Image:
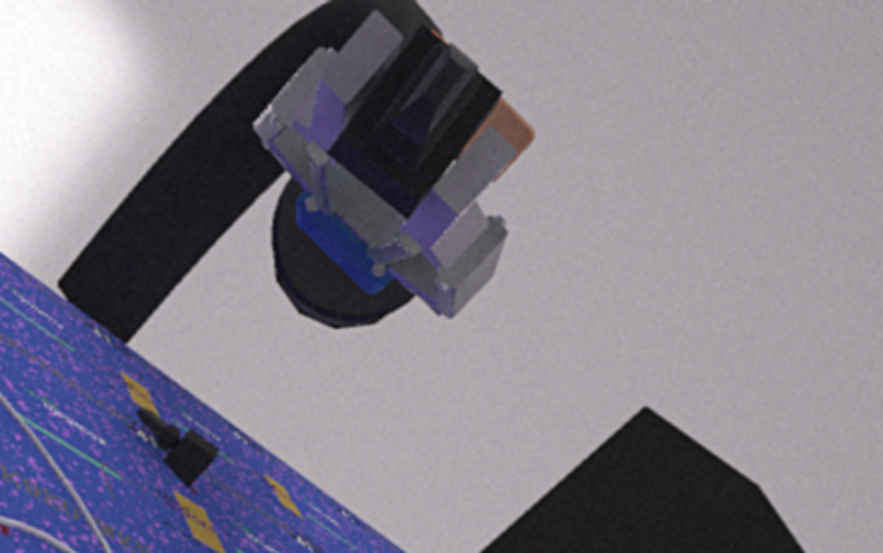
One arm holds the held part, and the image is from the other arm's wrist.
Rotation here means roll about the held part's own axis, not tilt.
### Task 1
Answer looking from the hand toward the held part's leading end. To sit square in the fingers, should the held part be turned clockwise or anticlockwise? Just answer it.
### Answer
Anticlockwise
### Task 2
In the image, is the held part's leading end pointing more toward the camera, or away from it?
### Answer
Toward
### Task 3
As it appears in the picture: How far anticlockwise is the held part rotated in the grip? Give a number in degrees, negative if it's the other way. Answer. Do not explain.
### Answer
5
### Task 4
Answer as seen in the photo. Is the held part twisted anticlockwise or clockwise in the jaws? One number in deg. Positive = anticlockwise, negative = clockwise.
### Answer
5
